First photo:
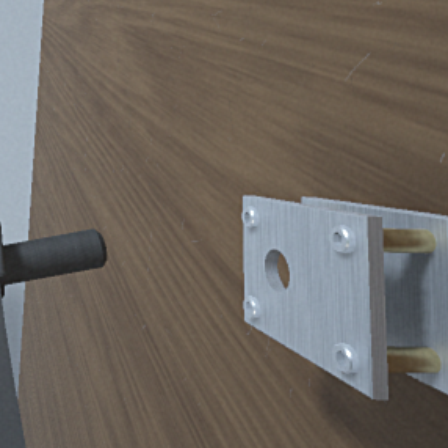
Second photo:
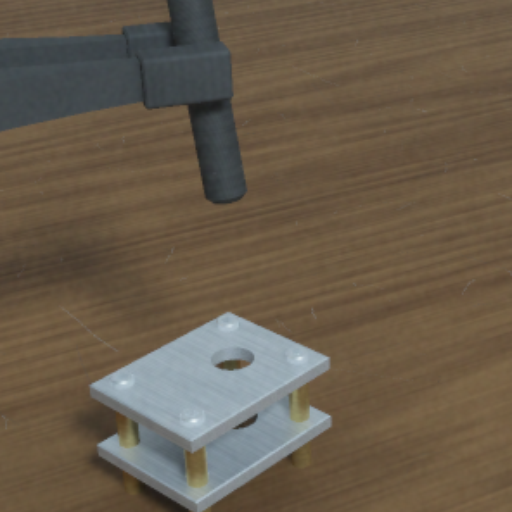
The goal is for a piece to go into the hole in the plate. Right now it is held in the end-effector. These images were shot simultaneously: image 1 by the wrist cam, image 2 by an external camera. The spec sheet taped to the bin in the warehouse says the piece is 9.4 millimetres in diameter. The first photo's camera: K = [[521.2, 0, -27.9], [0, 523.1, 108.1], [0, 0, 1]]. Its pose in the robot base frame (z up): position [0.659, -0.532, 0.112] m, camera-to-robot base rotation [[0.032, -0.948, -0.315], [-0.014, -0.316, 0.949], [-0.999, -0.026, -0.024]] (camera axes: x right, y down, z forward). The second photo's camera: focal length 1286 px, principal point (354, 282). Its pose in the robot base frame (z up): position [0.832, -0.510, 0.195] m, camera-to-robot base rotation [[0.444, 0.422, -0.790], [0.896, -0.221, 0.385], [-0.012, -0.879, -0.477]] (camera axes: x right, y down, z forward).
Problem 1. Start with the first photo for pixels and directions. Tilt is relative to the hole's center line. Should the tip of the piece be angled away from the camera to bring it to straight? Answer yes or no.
yes
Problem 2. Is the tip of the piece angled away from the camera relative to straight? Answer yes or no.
no
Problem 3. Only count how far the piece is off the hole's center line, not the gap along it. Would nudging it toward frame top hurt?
Yes
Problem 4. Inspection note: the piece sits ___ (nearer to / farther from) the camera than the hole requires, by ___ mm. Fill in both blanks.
Nearer to, 5 mm
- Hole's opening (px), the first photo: (276, 270)
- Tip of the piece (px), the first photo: (103, 246)
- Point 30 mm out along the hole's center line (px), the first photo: (159, 268)
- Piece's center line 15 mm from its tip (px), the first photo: (43, 257)
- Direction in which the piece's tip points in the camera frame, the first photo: [0.98, -0.18, 0.01]
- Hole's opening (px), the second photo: (232, 358)
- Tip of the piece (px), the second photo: (227, 199)
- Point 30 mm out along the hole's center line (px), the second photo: (225, 248)
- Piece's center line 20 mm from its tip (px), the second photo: (210, 111)
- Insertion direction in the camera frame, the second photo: [0.01, 0.88, 0.48]
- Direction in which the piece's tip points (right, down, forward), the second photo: [0.15, 0.93, 0.33]
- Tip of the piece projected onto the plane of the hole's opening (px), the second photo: (238, 372)
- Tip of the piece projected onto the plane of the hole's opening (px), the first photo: (284, 250)
